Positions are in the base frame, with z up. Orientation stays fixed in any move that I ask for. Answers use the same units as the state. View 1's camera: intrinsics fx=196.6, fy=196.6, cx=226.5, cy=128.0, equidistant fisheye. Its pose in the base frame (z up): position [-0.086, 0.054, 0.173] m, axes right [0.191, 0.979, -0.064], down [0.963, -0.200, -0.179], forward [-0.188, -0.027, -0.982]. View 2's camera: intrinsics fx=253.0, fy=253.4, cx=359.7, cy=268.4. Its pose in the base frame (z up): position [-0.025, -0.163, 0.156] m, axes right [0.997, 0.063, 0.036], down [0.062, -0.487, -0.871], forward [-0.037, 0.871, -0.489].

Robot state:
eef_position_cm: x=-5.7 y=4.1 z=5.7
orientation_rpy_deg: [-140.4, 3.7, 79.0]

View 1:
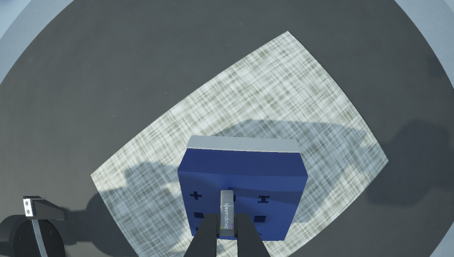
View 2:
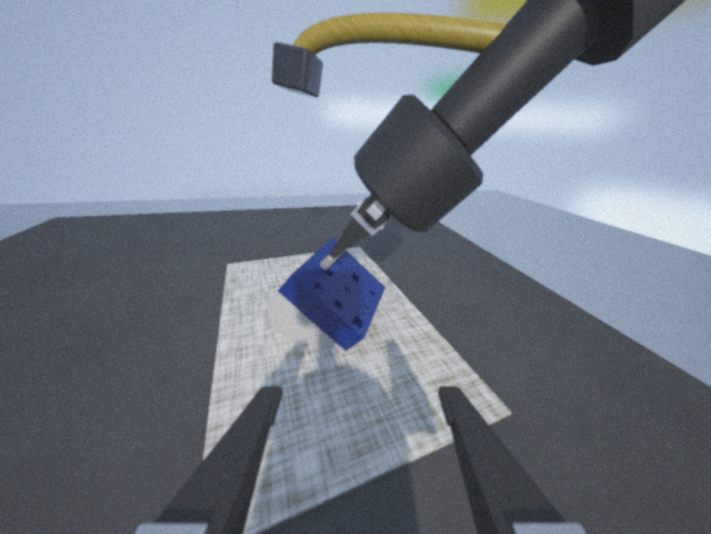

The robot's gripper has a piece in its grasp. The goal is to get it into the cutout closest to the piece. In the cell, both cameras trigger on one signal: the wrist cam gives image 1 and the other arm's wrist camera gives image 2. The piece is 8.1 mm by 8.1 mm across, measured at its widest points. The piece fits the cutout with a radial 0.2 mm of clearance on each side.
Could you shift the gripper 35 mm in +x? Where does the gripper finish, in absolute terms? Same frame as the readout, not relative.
x=-2.2 y=4.1 z=5.7
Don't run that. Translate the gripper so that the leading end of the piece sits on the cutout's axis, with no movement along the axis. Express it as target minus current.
x=0.6 y=0.0 z=-0.5
